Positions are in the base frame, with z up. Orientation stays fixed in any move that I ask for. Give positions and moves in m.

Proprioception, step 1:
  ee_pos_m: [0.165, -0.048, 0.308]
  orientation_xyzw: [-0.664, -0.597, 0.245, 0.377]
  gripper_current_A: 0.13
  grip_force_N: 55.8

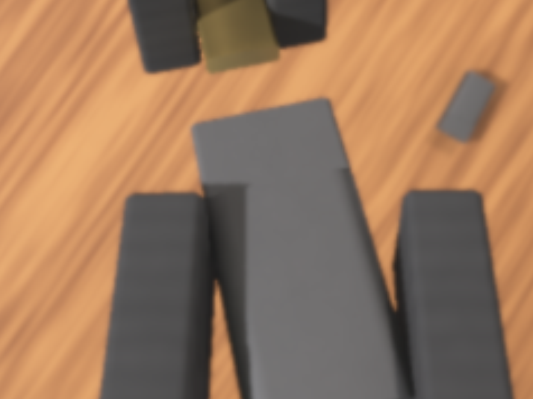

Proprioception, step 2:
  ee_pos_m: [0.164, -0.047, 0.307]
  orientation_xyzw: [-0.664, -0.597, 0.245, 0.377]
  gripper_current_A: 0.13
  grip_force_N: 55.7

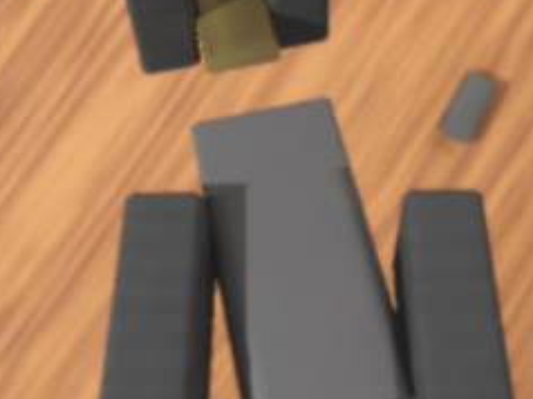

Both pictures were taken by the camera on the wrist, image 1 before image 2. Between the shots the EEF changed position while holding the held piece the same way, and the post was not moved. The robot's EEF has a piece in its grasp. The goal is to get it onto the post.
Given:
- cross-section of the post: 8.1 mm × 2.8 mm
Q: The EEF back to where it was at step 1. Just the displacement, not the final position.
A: [0.001, -0.001, 0.001]
